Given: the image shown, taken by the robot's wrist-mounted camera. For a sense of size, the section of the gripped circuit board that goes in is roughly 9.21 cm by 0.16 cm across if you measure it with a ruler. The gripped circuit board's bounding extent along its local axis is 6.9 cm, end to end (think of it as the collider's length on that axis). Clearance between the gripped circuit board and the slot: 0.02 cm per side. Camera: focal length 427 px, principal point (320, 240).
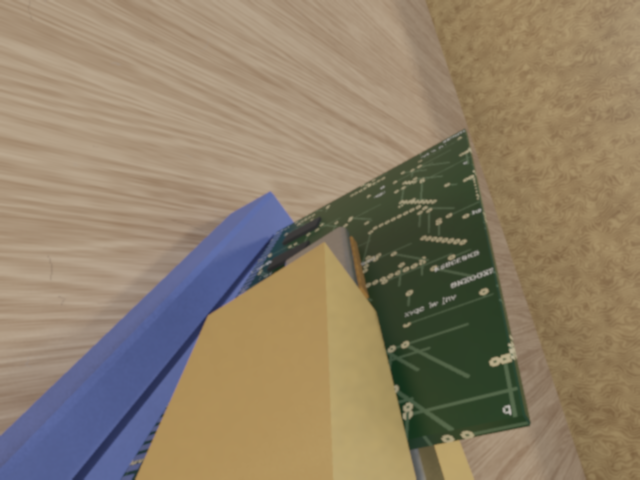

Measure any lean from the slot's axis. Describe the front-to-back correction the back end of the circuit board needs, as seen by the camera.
Leaning toward the camera
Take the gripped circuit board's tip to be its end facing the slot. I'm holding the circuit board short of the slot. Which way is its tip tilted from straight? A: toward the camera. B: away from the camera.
A
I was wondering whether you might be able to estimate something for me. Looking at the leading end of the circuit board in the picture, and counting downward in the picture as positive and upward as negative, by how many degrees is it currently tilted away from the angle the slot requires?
+4°
